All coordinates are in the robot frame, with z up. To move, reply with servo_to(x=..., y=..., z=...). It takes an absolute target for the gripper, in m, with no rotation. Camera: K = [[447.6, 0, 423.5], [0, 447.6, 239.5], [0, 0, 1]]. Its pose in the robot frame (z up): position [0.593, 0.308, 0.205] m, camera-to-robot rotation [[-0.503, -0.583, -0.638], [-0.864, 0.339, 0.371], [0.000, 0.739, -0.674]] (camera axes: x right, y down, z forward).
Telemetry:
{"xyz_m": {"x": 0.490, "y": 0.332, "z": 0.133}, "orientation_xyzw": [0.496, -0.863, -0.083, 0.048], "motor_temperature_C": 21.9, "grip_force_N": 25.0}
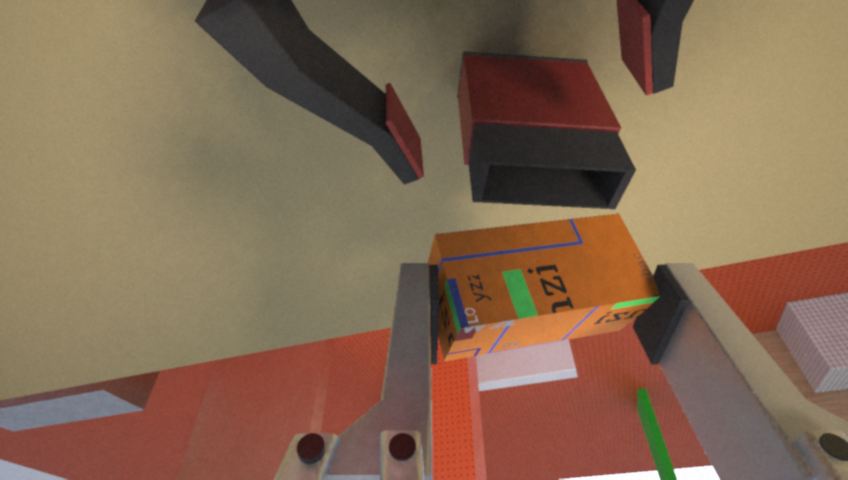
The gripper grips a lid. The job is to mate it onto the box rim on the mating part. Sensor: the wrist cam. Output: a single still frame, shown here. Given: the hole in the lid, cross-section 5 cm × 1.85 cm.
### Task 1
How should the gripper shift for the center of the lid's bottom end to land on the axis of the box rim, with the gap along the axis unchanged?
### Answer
servo_to(x=0.488, y=0.319, z=0.133)
